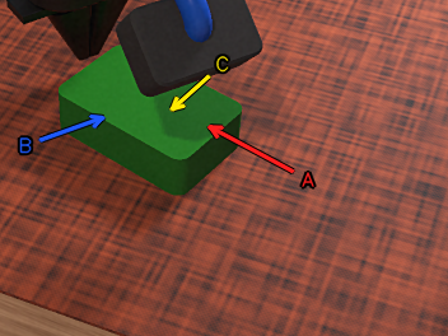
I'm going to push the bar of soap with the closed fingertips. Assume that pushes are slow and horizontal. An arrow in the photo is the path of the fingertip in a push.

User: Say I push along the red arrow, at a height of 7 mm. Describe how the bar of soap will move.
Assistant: It slides, and turns counterclockwise by about 10° (seen from above).
